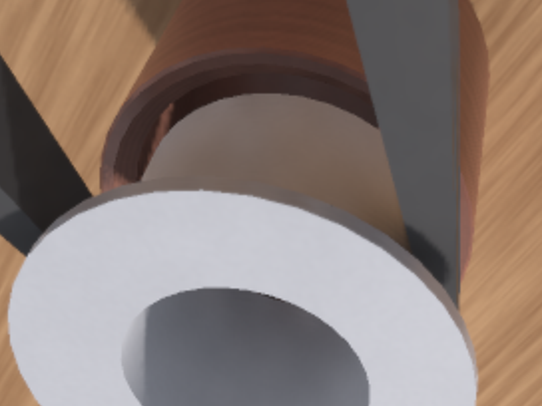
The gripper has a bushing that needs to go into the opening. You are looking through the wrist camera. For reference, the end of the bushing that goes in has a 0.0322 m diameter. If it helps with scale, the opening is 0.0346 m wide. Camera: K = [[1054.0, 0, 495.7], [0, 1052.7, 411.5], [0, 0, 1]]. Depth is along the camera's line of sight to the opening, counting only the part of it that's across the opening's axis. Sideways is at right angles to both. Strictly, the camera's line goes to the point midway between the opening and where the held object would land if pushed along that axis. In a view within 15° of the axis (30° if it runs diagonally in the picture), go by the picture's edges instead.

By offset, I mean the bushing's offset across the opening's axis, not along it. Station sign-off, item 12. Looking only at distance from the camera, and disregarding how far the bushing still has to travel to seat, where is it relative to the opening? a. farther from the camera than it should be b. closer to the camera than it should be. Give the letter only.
b
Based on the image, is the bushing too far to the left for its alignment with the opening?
No
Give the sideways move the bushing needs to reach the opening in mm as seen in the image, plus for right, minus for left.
-0.6 mm
